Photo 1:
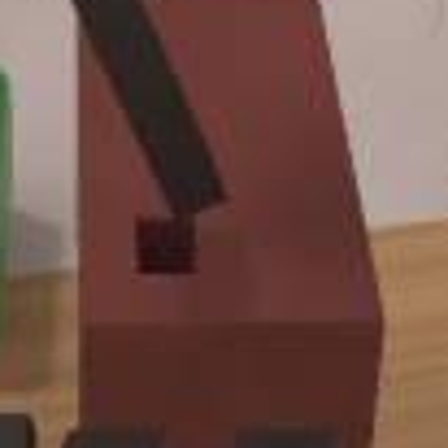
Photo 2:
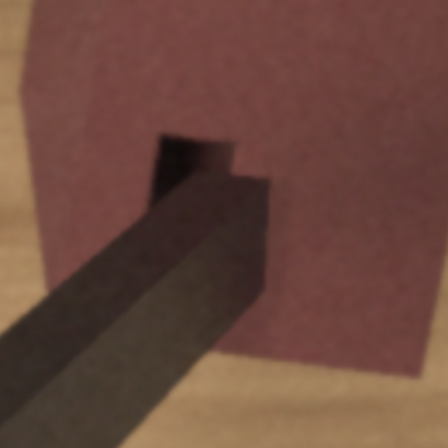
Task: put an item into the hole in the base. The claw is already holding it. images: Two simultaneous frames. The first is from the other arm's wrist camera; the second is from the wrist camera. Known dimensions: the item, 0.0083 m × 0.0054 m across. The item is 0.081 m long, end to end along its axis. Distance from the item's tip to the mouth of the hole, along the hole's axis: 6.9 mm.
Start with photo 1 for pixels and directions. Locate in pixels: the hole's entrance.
[167, 243]
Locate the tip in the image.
[193, 187]
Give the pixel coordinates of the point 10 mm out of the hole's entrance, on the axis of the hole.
[169, 160]
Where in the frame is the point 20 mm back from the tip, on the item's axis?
[117, 21]
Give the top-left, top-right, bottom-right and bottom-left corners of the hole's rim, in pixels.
[136, 217], [194, 217], [199, 271], [139, 271]
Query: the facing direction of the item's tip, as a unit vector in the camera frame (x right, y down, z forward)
[0.32, 0.75, 0.58]
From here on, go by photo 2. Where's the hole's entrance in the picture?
[189, 195]
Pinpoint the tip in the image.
[230, 230]
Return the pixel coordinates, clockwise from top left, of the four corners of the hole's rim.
[160, 135], [236, 145], [216, 254], [141, 245]
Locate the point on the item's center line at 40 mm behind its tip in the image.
[50, 401]
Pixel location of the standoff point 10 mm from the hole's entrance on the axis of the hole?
[203, 238]
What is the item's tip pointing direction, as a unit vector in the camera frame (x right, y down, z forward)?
[0.37, -0.22, 0.90]
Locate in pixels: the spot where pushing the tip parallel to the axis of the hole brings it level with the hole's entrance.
[220, 201]
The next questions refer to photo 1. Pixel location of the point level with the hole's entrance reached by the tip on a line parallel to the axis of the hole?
[191, 244]
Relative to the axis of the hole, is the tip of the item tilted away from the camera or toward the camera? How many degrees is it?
Away, 2°
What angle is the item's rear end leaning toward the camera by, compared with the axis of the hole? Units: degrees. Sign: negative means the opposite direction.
2
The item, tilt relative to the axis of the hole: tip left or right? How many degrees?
Right, 22°
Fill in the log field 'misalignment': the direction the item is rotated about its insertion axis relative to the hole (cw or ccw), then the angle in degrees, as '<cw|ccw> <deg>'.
ccw 8
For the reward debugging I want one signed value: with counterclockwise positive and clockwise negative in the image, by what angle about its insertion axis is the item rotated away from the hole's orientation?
8°
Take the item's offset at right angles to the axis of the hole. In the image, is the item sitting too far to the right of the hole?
Yes
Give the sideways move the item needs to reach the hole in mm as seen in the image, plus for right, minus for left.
-2 mm
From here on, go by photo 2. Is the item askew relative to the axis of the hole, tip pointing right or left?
Right
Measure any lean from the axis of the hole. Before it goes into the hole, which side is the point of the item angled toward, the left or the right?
It's angled toward the right.
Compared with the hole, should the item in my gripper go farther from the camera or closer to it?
It should go closer to the camera.
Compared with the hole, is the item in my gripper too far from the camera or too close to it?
It's too far from the camera.
